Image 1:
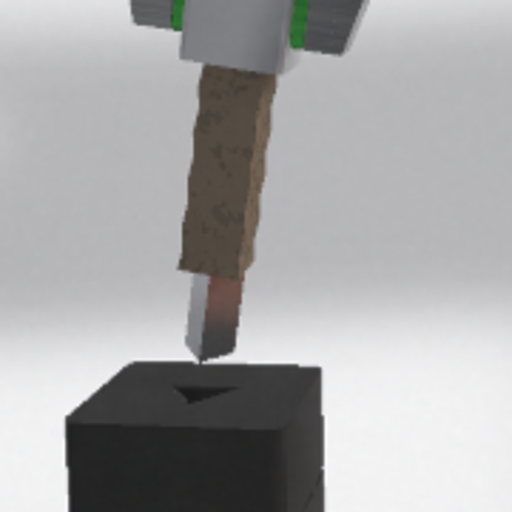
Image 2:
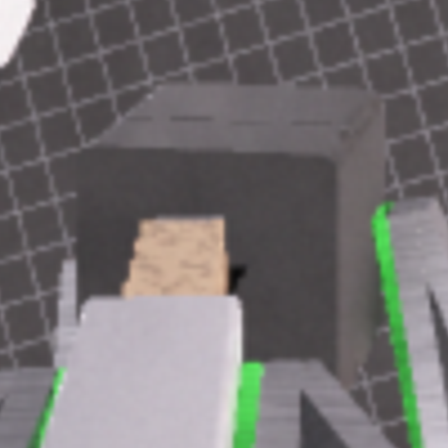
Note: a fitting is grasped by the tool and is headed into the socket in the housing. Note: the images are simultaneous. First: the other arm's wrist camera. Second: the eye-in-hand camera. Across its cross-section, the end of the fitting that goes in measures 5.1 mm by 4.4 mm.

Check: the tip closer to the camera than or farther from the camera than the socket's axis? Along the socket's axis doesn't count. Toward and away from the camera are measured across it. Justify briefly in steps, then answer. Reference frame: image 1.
Image 1: tip at (206, 353), socket at (200, 392)
Image 2: tip at (191, 234), socket at (205, 289)
Let g be the gap along the axis, d the offset away from image 1's camera, and s the offset to the right in image 1
s ≈ 0.7 mm
In image 1 it looks 3.7 mm out along the axis: 0.96 g + 0.28 d = 3.7
In image 2 it looks -3.3 mm across the axis (right is positive): -0.78 d + 0.62 s = -3.3
Solving: g = 2.5 mm, d = 4.8 mm
Final answer: farther
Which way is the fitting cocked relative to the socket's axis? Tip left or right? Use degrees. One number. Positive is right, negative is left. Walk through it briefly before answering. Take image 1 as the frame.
Tip at (206, 353)
30 mm back along its center line: (243, 48)
If it were straight, that would be at (195, 43)
The difference has a component of 47.0 px right
At about 10.76 px/mm, that's 47.0 / 10.76 = 4.4 mm
Its rear end leans asin(4.4 / 30) = 8° that way, so its tip points left
Final answer: -8
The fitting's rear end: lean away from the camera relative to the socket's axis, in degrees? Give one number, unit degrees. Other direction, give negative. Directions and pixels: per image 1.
-5
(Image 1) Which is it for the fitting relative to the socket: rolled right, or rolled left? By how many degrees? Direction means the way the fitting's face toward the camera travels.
1° right
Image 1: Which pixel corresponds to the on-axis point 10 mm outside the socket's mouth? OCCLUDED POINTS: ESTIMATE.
(196, 288)
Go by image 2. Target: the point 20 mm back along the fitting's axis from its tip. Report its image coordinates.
(173, 329)
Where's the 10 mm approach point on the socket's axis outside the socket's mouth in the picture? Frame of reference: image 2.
(175, 329)
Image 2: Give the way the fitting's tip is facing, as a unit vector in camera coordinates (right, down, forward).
[-0.02, -0.11, 0.99]
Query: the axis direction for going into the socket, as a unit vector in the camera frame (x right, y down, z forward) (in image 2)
[0.15, -0.06, 0.99]
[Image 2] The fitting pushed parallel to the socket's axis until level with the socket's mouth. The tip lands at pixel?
(198, 226)
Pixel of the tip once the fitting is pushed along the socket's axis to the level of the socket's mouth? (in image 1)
(206, 378)
